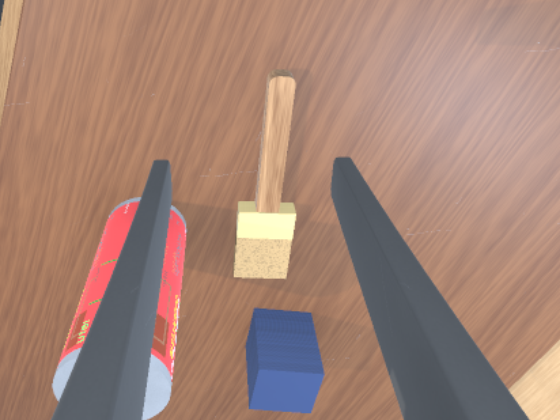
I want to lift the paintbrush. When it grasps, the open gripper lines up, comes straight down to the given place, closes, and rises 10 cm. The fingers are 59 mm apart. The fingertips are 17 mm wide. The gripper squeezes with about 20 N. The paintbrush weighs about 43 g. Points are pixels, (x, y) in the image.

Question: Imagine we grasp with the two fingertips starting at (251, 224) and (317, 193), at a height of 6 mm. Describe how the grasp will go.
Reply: A finger hits the paintbrush on the way in.
